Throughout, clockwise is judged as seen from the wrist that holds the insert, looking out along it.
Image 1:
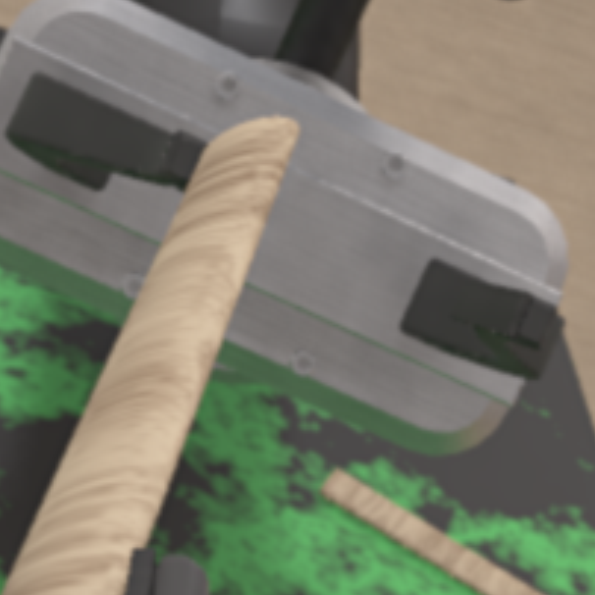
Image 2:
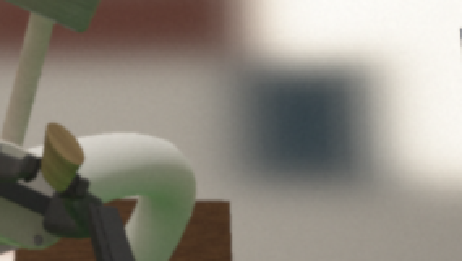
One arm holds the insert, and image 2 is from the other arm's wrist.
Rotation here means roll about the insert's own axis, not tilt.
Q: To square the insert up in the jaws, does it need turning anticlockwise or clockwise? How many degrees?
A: 27 deg clockwise
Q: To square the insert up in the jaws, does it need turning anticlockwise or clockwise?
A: Clockwise
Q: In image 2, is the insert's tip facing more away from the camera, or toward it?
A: Toward
